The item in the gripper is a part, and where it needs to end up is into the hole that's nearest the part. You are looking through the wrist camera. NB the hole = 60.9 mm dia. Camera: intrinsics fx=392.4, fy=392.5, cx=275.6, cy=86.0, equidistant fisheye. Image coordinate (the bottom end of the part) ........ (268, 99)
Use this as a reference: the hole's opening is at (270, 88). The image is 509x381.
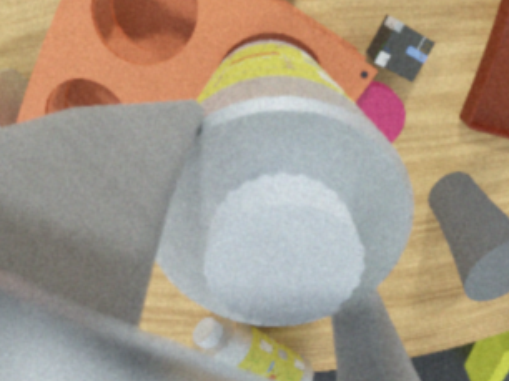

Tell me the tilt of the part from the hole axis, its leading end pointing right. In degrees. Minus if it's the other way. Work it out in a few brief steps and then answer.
Leading end at (268, 99)
50 mm back along its center line: (271, 130)
If it were straight, that would be at (268, 145)
The difference has a component of 3.0 px right
At about 2.61 px/mm, that's 3.0 / 2.61 = 1.1 mm
Its rear end leans asin(1.1 / 50) = 1° that way, so its leading end points left
Answer: -1
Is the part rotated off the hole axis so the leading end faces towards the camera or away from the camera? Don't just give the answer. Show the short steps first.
If it were straight, the part would be seen about 21° from end-on
It's seen about 14° from end-on
Its rear end leans 21 - 14 = 7° towards the camera, so its leading end points away from the camera
Answer: away
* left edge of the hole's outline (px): (214, 88)
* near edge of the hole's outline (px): (270, 32)
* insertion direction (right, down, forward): [-0.02, -0.33, 0.95]
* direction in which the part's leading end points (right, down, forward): [-0.04, -0.21, 0.98]
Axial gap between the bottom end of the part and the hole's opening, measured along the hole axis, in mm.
Unclear from this far: roughly 7 to 29 mm. A closer look would settle it.
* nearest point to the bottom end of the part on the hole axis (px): (270, 97)
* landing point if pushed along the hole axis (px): (268, 89)
